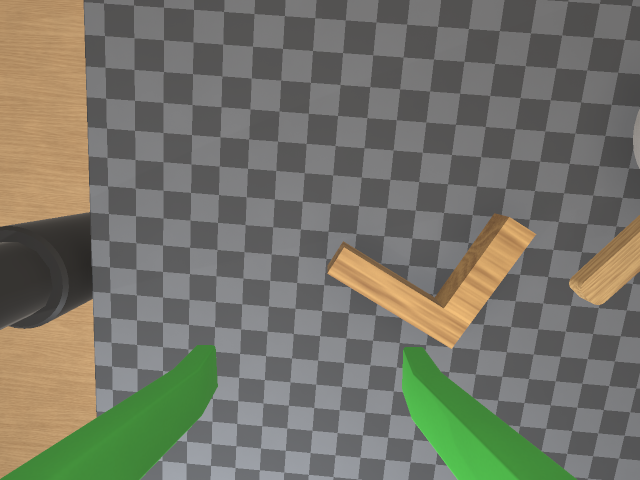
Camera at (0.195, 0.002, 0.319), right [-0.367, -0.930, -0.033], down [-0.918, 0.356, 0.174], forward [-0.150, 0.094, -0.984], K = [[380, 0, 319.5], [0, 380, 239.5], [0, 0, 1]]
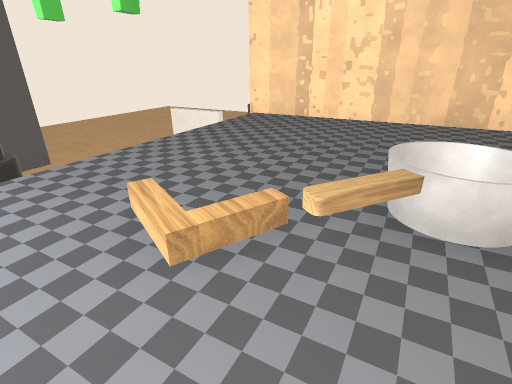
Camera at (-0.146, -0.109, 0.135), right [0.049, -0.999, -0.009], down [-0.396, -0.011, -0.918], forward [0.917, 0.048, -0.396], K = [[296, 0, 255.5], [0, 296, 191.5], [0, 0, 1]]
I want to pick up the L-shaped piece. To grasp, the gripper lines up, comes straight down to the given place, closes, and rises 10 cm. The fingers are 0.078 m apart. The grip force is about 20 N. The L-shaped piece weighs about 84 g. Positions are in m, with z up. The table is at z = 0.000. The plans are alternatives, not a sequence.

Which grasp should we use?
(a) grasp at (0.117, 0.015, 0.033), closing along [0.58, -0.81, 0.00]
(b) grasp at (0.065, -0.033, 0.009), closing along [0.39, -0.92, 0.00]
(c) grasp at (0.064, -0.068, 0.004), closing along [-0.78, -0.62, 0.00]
(c)
